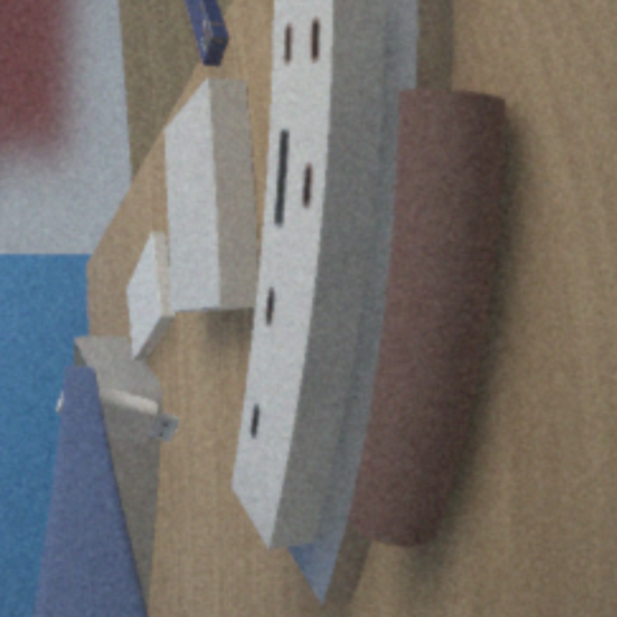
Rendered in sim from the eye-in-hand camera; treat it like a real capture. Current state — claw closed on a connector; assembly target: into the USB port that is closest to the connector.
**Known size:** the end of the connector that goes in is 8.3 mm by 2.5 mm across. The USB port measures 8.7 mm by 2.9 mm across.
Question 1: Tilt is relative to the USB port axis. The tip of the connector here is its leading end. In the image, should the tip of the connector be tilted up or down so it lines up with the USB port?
up

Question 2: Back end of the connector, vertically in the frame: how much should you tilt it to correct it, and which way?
18°, down
